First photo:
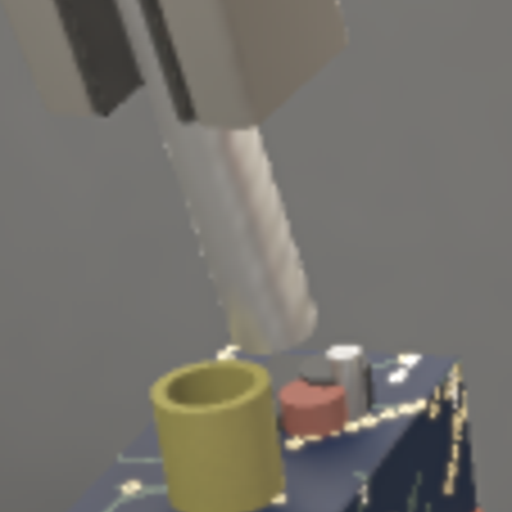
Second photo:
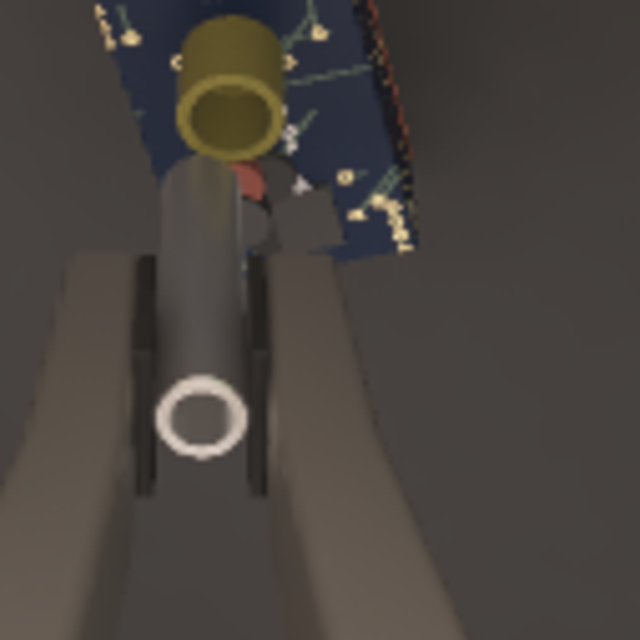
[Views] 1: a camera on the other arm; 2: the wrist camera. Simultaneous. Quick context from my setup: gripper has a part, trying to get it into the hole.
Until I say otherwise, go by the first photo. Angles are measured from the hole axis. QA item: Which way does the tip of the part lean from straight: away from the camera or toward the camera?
The tip leans 7° away from the camera.
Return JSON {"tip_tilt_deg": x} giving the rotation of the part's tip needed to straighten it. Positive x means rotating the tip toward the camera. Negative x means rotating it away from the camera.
{"tip_tilt_deg": 7}
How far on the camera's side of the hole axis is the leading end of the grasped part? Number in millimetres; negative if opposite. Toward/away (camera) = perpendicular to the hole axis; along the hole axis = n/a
-3.3
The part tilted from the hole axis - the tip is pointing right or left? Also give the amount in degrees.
8° right
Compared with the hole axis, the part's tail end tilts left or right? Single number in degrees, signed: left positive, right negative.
8
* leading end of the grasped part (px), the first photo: [275, 329]
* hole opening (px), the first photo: [209, 385]
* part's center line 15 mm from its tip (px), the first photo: [232, 200]
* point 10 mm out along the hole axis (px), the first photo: [194, 292]
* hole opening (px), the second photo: [230, 118]
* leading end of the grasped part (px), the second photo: [201, 190]
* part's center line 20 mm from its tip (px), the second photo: [201, 279]
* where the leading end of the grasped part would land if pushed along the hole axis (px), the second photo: [202, 171]
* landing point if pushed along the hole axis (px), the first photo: [280, 360]
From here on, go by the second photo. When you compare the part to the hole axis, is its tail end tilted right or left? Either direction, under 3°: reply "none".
none
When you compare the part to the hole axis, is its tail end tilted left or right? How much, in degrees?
1° right
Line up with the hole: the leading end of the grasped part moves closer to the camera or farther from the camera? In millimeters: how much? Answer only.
7.3 mm closer
